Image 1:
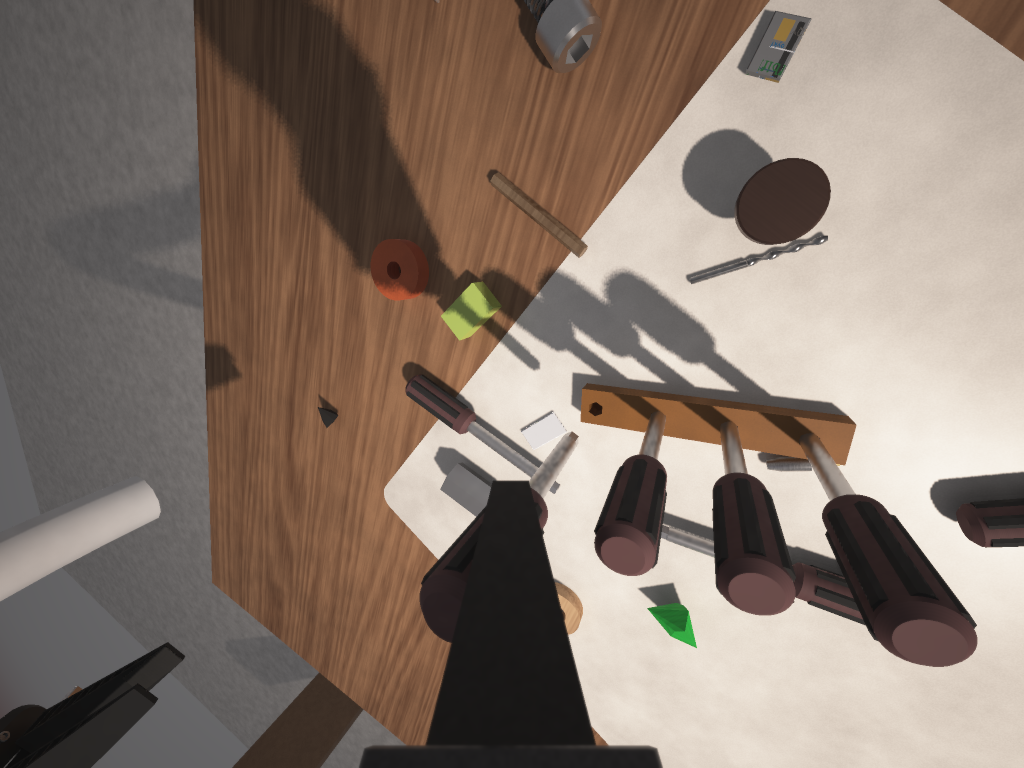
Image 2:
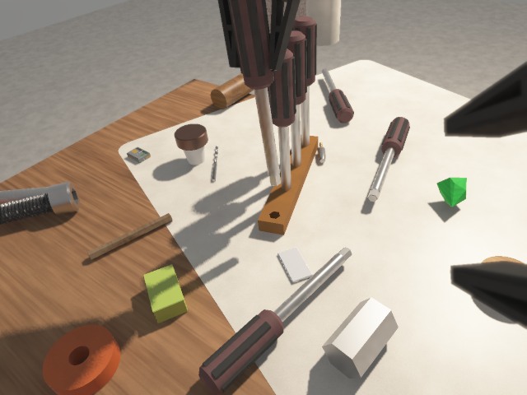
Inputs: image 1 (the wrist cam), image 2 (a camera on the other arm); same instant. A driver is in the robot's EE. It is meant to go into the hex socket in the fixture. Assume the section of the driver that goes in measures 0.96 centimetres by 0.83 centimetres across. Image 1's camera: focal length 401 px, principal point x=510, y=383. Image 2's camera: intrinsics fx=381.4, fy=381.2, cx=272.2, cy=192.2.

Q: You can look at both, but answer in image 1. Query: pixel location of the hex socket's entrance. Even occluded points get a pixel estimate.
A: x=595, y=409
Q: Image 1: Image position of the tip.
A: x=571, y=438
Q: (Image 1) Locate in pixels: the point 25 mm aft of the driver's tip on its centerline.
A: x=561, y=453
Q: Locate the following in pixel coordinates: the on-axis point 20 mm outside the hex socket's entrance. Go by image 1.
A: x=588, y=419
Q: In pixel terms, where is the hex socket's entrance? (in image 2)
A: x=274, y=215
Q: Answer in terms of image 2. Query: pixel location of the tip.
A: x=275, y=183
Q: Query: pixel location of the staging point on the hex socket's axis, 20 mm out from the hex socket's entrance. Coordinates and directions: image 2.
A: x=273, y=198
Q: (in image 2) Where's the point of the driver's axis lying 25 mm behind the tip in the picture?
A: x=271, y=157
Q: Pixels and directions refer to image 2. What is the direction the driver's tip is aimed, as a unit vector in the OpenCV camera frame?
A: [0.13, 0.80, 0.58]
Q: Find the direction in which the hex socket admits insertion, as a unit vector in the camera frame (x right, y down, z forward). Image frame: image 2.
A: [0.07, 0.76, 0.64]
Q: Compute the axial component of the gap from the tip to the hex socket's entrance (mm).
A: 41
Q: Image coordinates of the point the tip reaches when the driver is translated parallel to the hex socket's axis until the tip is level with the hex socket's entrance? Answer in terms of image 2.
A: x=278, y=219
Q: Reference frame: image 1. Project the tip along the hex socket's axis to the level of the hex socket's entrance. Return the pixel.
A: x=588, y=414
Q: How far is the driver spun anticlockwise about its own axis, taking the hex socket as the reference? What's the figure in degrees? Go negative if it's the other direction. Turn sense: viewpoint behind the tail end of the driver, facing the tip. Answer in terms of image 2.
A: 0
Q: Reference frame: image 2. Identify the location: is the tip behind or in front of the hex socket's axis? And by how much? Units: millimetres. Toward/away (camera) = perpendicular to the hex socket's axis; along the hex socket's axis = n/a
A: 6 mm in front
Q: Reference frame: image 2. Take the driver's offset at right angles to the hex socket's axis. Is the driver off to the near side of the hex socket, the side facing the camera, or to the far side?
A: near
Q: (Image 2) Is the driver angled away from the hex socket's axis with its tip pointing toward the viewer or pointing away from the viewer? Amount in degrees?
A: 4° toward
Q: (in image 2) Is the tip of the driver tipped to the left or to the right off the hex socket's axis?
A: right
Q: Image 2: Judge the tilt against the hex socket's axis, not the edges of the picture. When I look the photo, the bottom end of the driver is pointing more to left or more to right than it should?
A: right
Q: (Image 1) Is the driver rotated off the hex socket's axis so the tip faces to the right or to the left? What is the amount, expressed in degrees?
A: 3° left
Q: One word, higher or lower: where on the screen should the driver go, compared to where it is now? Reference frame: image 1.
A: higher
